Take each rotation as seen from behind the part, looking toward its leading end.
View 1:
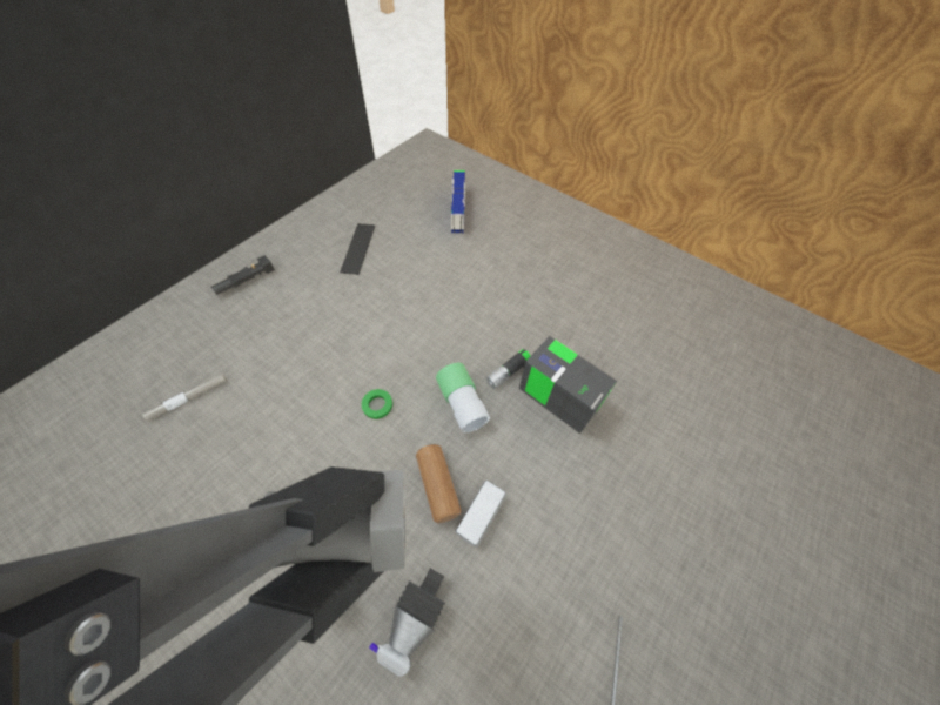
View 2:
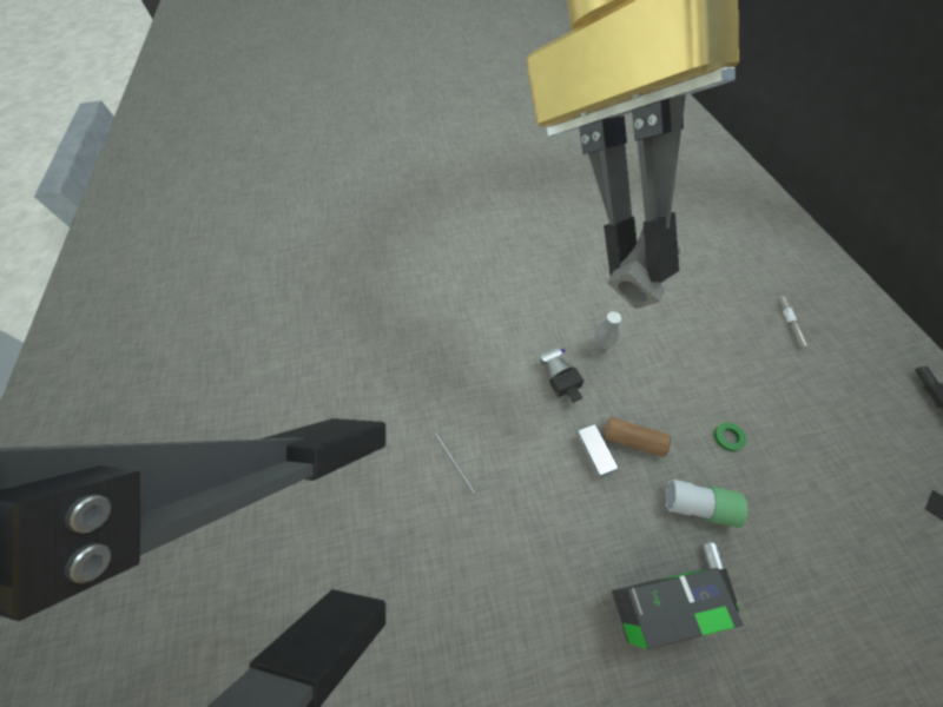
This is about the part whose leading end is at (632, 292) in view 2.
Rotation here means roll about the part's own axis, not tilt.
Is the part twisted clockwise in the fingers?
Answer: Yes
